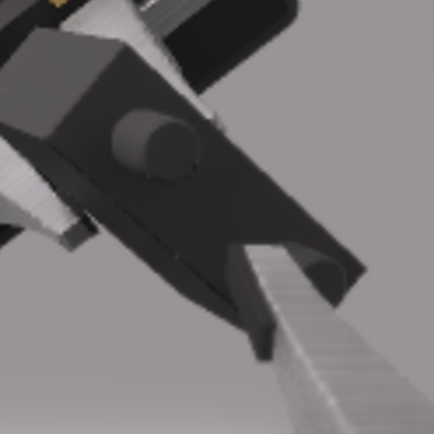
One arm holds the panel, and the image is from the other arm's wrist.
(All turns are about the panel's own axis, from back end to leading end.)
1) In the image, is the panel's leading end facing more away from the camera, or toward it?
Toward

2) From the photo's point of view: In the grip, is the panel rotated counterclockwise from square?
Yes
